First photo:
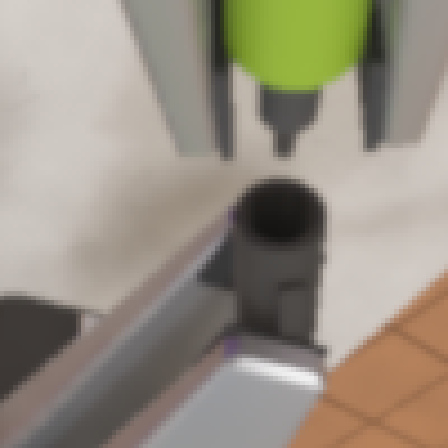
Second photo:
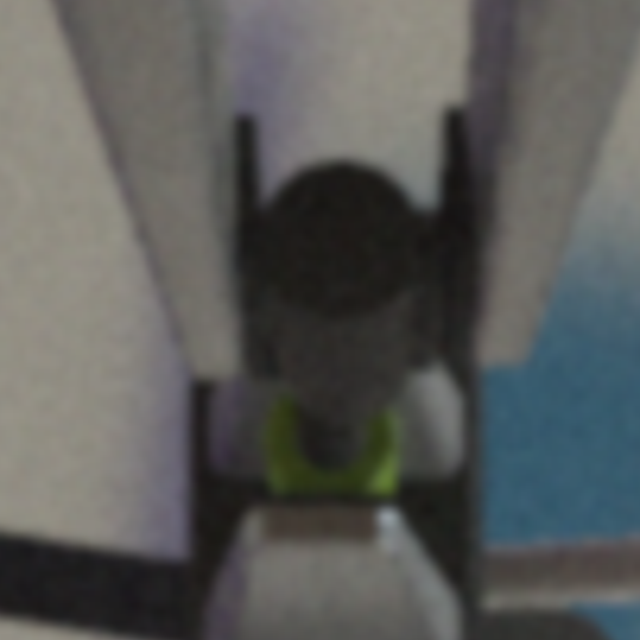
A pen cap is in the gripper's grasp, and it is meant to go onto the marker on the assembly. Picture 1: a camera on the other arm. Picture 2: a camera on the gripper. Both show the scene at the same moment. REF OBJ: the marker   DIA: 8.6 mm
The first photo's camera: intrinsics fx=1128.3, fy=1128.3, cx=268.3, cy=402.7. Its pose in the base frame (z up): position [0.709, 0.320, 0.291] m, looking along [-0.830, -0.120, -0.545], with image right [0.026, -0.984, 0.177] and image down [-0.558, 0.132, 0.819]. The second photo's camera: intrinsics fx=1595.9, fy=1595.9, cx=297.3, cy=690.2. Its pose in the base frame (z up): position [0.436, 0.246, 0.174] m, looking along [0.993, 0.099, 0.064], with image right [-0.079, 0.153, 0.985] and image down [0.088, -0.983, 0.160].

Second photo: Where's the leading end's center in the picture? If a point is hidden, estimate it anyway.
(346, 359)
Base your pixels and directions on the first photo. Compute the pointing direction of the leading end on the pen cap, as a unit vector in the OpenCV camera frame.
[0.01, -0.45, -0.89]
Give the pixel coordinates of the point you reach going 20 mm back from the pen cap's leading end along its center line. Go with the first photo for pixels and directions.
(278, 290)
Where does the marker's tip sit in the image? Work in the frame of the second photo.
(327, 388)
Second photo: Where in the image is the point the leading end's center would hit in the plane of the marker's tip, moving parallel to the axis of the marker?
(347, 389)
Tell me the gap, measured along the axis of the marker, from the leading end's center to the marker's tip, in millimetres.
10.6
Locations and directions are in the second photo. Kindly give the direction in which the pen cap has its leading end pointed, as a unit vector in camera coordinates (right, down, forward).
[0.05, 0.07, 1.00]
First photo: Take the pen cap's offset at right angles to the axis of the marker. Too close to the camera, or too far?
Too close.
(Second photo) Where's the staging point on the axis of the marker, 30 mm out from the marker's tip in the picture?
(322, 289)
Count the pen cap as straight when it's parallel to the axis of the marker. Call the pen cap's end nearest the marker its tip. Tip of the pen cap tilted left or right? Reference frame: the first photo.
Left
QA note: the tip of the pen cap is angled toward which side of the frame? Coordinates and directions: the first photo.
Left
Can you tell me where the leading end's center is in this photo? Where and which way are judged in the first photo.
(280, 213)
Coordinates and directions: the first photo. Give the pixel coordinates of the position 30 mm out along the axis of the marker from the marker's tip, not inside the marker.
(272, 278)
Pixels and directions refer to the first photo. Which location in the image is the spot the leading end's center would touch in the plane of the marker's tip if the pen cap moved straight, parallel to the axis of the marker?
(285, 164)
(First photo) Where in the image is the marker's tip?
(283, 152)
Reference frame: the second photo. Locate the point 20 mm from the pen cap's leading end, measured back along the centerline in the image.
(342, 296)
